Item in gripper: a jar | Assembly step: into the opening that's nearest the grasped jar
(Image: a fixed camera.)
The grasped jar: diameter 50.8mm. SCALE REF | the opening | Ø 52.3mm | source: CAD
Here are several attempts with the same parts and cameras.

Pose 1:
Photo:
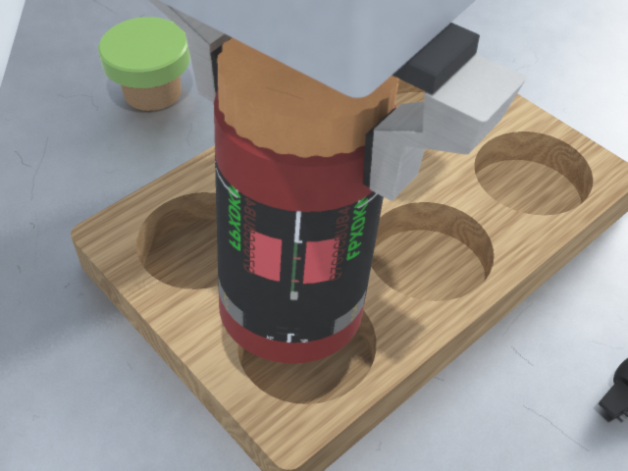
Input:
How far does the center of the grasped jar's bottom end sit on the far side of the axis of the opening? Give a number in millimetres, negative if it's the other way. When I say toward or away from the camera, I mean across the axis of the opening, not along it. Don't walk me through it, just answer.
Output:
+0.4

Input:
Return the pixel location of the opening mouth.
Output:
[306, 341]

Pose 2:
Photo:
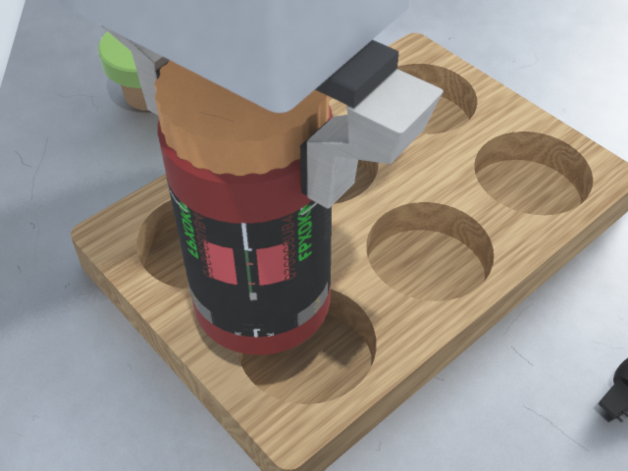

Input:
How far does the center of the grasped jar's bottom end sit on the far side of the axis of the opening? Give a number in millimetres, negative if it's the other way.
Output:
+12.0

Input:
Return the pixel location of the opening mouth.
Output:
[306, 341]

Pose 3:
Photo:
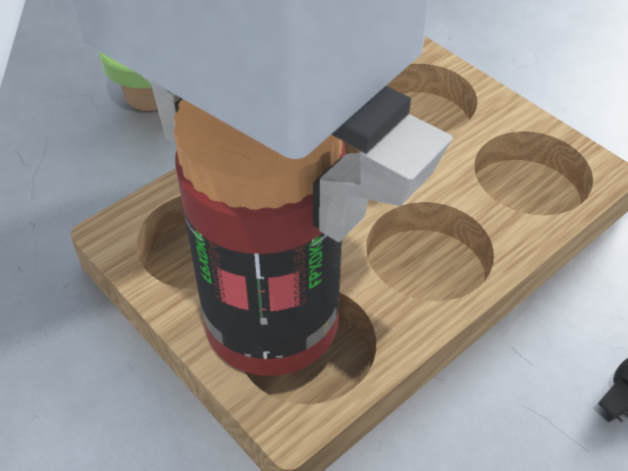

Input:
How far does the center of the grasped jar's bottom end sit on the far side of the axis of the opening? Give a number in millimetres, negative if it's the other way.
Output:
+10.0

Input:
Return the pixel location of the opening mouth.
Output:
[306, 341]
